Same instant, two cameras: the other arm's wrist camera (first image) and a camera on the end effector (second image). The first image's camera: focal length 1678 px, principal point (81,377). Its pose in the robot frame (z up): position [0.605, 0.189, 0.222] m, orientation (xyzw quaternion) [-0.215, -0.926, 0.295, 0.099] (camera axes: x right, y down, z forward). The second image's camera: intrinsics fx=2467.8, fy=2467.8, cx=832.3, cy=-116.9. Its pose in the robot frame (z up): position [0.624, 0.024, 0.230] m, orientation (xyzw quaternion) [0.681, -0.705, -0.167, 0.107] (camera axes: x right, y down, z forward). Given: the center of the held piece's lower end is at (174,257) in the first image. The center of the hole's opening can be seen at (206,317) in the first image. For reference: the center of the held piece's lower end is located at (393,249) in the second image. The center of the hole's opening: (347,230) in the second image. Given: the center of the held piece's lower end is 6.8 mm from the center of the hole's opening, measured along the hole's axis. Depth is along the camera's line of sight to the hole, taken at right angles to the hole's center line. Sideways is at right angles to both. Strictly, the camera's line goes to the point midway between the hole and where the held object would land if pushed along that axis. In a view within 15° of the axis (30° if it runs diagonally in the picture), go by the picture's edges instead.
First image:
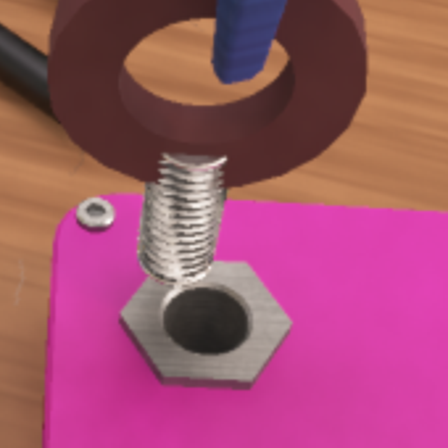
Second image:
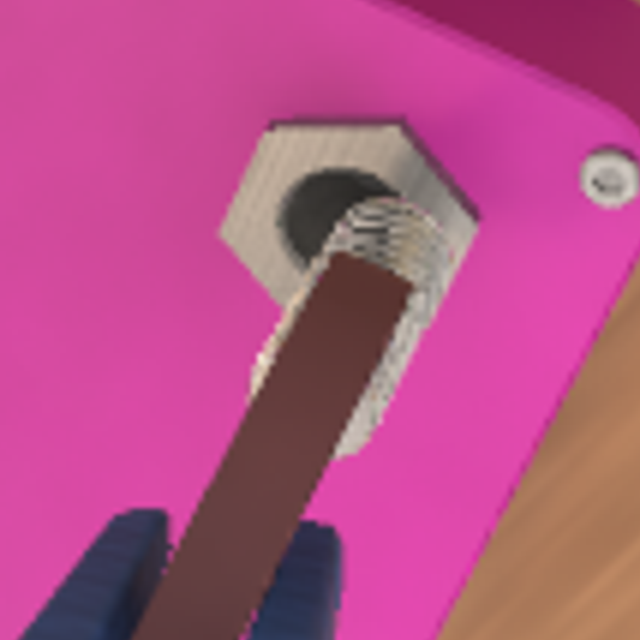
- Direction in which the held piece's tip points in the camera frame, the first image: [-0.06, 0.57, 0.82]
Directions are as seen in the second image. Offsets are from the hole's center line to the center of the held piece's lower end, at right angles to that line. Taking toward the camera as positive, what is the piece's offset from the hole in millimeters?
4.7 mm
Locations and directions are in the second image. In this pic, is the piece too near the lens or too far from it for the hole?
Too near
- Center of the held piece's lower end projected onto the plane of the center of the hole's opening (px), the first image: (169,291)
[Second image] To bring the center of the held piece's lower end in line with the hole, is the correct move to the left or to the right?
Left
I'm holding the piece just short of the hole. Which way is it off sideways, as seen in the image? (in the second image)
Right.
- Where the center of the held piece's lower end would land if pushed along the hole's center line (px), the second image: (413,207)
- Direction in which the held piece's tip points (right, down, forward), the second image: [0.10, -0.37, 0.92]
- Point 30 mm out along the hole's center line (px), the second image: (240,442)
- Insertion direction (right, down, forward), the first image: [-0.06, 0.59, 0.81]
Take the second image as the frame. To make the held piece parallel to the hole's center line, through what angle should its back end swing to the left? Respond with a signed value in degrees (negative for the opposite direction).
-1.6
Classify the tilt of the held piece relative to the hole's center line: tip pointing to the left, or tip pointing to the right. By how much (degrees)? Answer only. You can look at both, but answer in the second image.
Right, 1.6°
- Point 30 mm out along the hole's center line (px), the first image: (237,154)
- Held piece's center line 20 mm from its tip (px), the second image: (320,388)
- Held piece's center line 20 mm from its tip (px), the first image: (192,150)
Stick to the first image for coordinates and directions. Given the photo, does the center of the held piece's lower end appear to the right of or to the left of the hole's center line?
Left
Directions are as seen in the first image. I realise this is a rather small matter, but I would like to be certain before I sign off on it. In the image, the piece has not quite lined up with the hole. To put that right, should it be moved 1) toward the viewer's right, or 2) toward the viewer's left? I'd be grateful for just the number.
1
